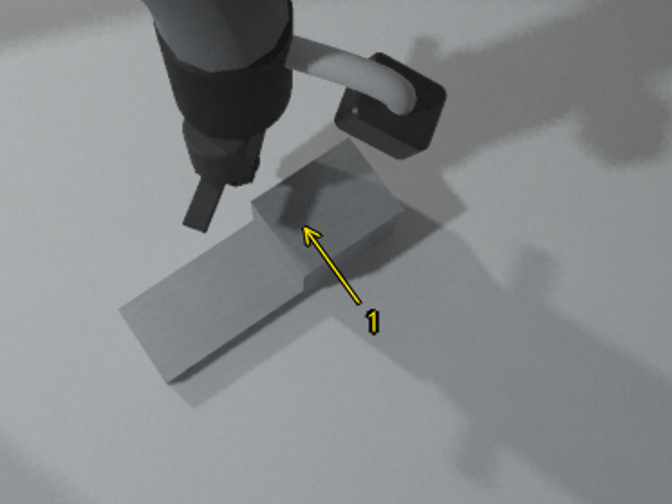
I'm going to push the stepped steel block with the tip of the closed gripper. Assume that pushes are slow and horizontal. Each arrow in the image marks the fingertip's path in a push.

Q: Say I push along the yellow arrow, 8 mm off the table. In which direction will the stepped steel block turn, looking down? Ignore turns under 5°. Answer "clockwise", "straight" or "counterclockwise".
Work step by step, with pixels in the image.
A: The push goes from (358, 302) to (305, 228).
In the image, it goes mostly up.
The center of mass is at (294, 240). Projected to the push's height, it's at (294, 246).
The push's line passes right of the center of mass.
Pushing up, right of the center of mass, turns it counterclockwise.
Answer: counterclockwise
